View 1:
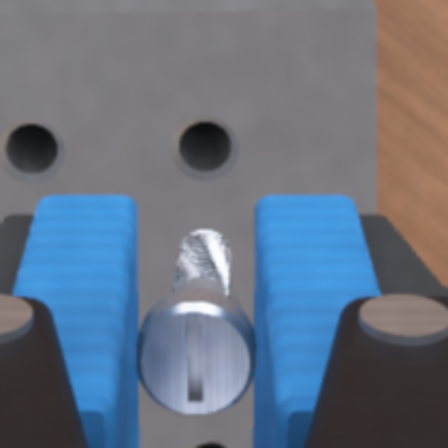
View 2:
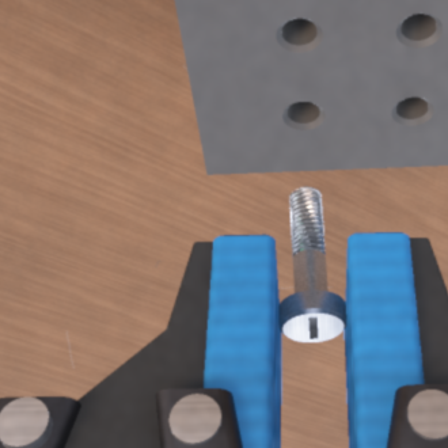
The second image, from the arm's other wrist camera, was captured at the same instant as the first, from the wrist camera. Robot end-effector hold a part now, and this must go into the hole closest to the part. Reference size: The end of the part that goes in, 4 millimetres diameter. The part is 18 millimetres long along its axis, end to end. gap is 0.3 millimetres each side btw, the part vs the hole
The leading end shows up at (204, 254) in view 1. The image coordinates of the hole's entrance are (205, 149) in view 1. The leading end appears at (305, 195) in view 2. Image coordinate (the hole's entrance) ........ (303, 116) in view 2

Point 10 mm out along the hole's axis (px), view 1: (204, 191)
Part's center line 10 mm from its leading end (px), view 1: (200, 309)
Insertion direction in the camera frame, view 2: [-0.03, -0.76, 0.65]
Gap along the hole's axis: 15.7 mm
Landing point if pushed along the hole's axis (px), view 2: (302, 102)
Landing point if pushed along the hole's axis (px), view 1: (206, 180)

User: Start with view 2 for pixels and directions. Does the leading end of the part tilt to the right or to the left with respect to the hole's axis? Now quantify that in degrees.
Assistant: 2 degrees left

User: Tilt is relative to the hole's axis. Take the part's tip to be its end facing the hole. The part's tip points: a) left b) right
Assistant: a

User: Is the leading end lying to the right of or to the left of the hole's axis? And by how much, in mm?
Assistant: 0.1 mm left

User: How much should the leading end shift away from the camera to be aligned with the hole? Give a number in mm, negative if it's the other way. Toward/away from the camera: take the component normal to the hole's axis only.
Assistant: 2.8

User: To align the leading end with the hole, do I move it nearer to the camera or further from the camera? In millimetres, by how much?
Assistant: 2.8 mm further

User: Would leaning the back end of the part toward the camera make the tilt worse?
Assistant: No
